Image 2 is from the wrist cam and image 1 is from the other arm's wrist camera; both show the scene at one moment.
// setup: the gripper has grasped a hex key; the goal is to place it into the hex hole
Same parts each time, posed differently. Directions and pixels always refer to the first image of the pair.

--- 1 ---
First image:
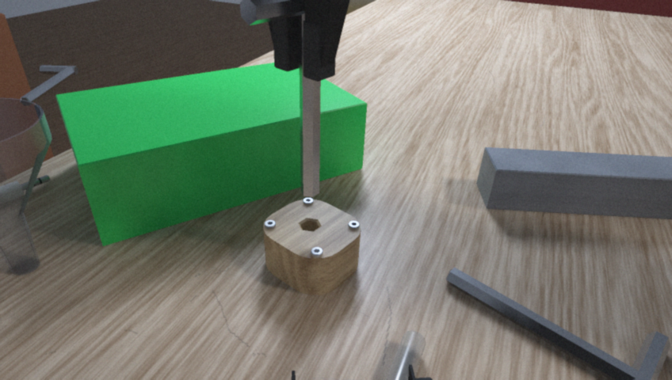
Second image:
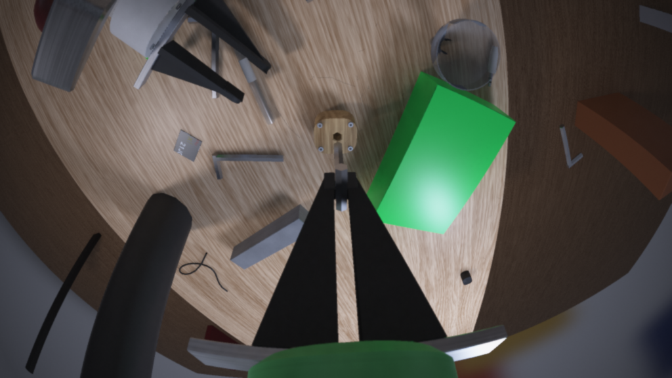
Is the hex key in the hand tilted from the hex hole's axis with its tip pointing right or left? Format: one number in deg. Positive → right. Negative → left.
0
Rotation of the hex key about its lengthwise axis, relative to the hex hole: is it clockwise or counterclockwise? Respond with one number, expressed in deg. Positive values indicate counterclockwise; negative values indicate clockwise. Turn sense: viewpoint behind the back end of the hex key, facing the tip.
0
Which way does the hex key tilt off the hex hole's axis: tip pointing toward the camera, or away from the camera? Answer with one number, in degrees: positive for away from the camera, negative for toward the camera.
0
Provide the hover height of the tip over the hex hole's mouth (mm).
15.7 mm

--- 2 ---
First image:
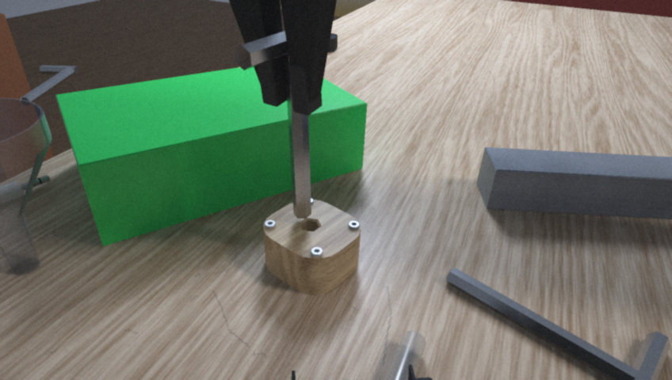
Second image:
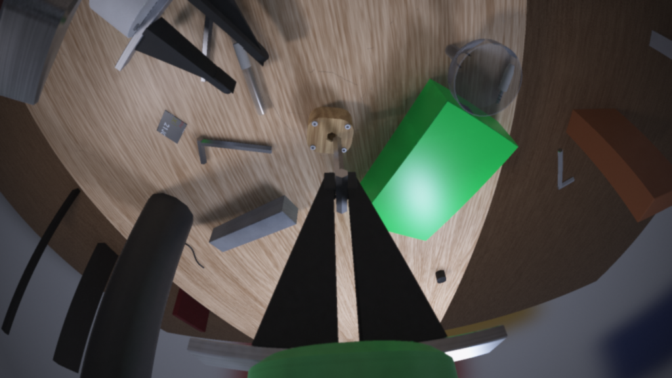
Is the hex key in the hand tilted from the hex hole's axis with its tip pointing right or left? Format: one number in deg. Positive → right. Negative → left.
2
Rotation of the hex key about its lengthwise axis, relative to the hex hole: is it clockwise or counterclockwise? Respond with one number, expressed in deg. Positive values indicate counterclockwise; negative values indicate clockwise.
7
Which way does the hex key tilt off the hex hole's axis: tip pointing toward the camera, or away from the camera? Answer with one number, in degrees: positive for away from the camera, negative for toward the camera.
0
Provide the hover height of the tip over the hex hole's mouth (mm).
2.8 mm

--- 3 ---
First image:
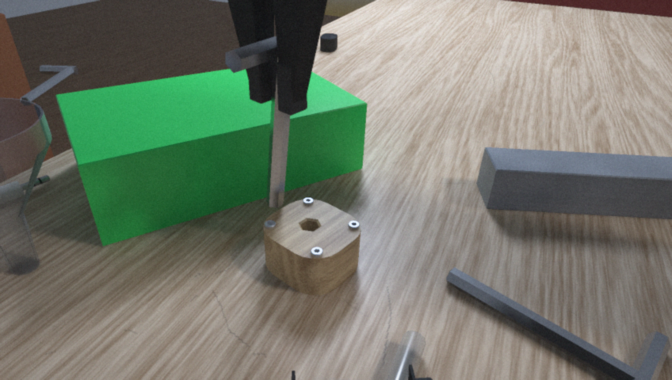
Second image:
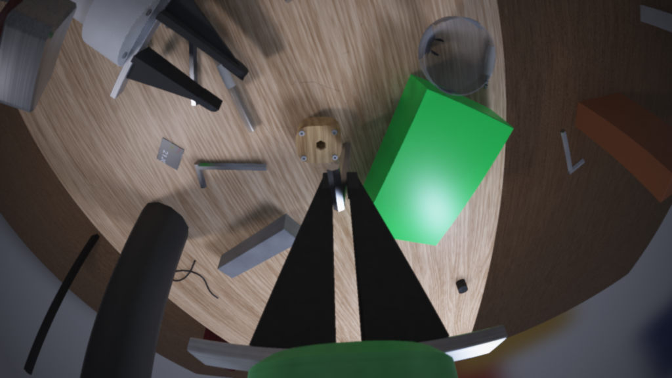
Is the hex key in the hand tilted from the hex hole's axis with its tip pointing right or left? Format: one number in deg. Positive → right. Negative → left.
-5
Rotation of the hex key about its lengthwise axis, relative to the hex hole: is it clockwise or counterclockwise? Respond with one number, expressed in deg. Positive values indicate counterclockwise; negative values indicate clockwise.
6
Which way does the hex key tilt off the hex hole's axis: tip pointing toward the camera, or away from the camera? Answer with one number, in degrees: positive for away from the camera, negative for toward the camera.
5
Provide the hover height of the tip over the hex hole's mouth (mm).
0.5 mm

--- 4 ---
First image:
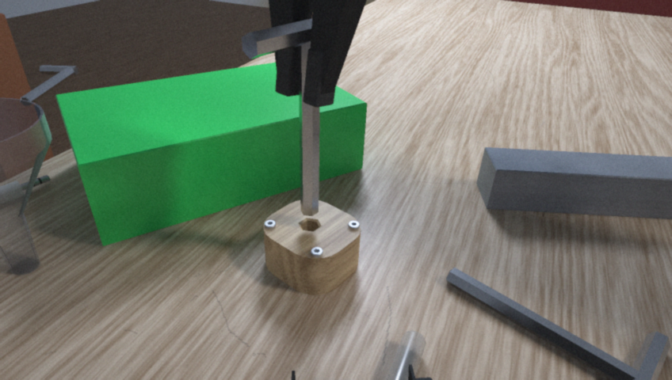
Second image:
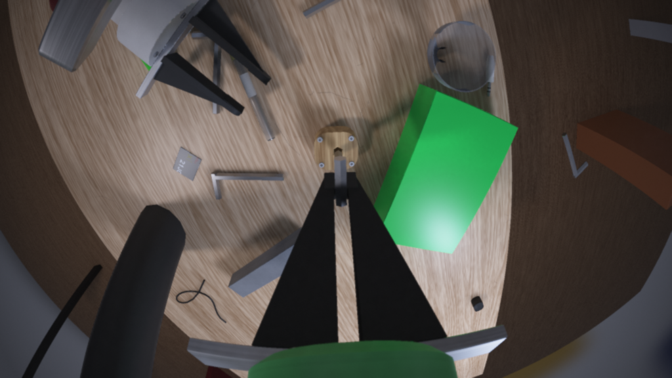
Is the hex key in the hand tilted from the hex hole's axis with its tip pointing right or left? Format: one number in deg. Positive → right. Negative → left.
0
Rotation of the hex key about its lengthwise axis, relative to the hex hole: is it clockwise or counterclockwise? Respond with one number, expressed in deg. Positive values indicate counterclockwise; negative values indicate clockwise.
0
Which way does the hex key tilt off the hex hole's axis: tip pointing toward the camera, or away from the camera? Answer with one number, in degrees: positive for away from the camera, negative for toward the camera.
0
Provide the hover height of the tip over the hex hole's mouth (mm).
6.4 mm

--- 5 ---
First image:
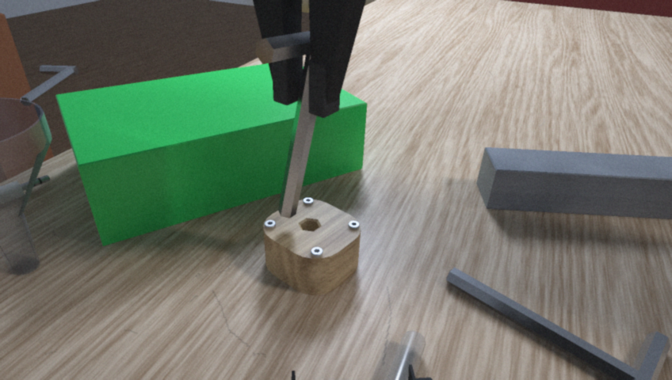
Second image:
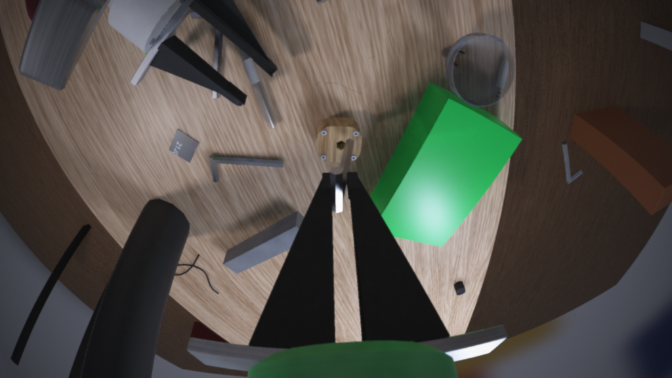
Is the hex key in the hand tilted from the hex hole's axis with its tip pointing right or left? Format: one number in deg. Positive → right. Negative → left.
-10
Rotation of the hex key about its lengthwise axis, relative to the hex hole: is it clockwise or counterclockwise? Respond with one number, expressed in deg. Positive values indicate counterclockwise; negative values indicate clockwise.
3
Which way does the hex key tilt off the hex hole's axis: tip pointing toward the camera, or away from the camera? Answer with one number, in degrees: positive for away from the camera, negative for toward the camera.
4
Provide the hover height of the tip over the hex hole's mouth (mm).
5.9 mm
